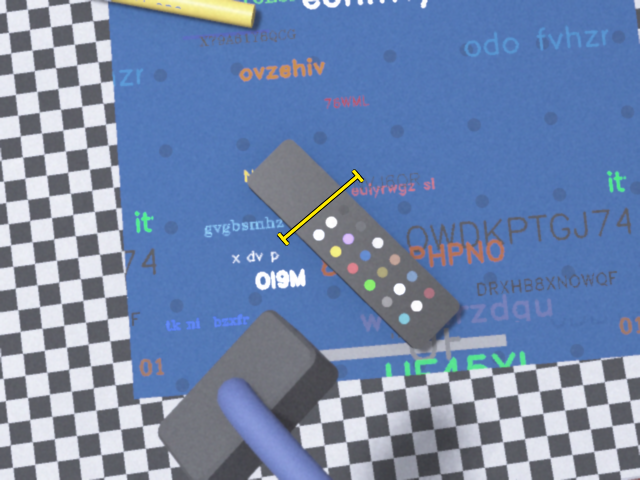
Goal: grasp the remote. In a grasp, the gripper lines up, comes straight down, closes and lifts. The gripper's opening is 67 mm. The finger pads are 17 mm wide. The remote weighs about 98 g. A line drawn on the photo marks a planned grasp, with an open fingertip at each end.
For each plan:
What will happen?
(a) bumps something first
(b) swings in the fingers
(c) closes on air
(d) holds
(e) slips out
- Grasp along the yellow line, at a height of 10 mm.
d
